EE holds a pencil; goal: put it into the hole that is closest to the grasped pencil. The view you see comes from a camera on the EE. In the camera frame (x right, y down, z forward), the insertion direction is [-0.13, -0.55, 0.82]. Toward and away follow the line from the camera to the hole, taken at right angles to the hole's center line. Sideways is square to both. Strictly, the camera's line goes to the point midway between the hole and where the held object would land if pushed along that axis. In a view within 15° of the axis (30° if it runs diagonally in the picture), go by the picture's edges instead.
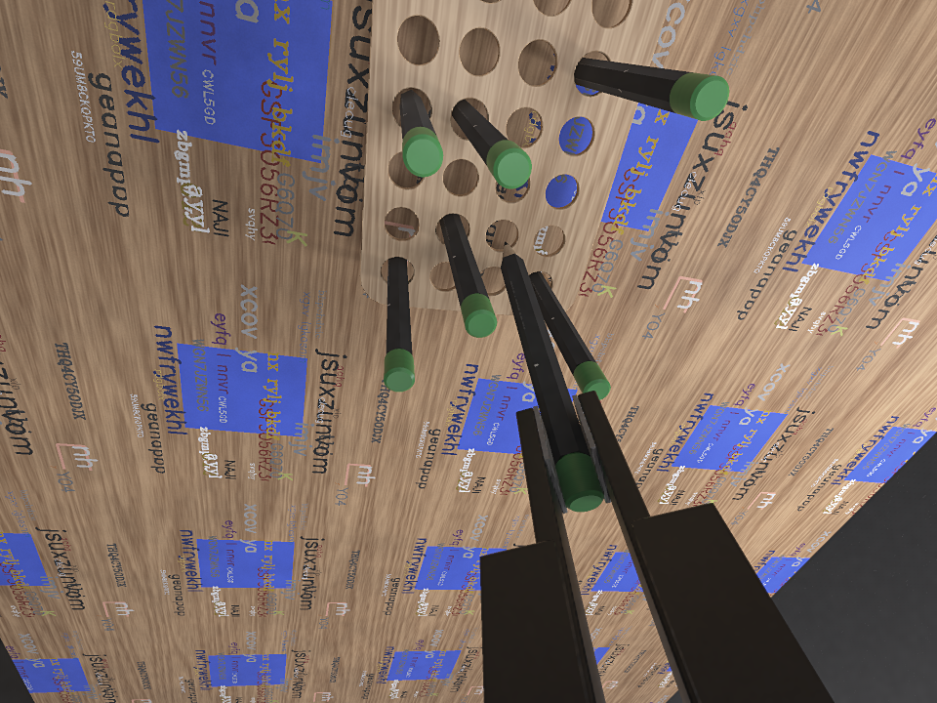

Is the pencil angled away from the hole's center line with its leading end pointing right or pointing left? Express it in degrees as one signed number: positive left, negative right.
-6
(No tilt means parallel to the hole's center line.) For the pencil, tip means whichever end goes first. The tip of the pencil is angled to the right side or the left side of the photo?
It is angled to the right side.
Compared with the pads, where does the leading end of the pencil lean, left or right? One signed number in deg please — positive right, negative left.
-1
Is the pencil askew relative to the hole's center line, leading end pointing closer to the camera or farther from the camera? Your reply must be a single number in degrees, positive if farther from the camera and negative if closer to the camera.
-8
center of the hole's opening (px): (502, 236)
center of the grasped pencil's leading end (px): (505, 242)
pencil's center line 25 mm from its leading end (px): (514, 272)
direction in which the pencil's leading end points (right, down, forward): [-0.10, -0.69, 0.72]
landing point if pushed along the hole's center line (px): (501, 234)
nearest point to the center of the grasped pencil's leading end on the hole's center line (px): (506, 244)
